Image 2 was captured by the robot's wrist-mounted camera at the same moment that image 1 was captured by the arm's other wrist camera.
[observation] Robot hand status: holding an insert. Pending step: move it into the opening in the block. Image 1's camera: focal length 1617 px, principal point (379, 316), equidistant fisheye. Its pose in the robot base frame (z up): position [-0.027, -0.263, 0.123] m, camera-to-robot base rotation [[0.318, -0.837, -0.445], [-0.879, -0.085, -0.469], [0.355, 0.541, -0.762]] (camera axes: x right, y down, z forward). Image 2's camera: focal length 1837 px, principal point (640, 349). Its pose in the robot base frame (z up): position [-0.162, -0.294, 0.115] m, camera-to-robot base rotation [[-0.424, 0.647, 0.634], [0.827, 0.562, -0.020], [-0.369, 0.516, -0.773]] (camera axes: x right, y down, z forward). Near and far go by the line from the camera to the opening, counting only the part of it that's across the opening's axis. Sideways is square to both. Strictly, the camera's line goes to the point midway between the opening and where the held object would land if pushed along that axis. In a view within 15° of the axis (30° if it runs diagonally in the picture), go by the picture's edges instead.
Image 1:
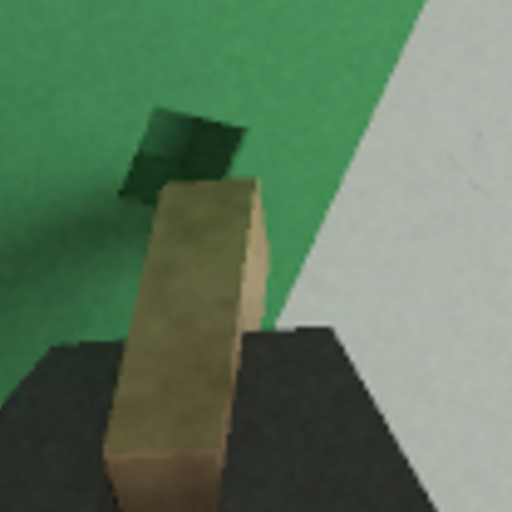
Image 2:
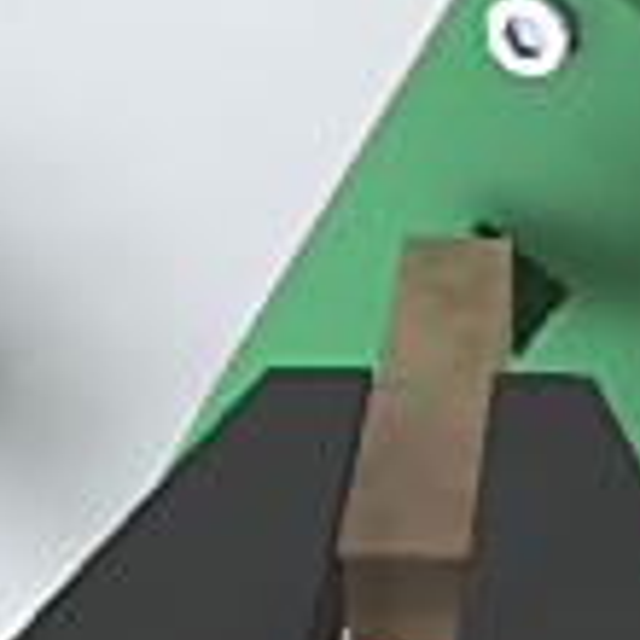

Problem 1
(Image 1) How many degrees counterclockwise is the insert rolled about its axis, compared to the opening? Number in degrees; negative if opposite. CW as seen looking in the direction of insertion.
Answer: +31
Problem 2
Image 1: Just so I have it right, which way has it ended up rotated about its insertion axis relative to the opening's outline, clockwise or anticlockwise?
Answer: Anticlockwise
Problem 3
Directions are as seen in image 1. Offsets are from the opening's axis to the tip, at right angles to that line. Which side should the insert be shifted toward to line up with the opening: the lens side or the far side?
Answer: the lens side
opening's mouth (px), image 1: (183, 163)
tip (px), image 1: (216, 218)
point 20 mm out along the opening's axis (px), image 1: (259, 297)
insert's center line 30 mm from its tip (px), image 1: (174, 472)
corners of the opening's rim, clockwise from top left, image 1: (156, 108), (246, 130), (210, 214), (120, 195)
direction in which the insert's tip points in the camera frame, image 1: [0.01, -0.59, 0.81]
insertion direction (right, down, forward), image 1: [-0.36, -0.54, 0.76]
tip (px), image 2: (459, 278)
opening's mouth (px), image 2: (499, 291)
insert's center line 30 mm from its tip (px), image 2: (412, 576)
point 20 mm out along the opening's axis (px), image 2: (364, 447)
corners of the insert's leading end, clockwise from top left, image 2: (404, 232), (511, 235), (513, 323), (409, 320)
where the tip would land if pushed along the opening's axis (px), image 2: (485, 250)
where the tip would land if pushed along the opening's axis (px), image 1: (202, 193)
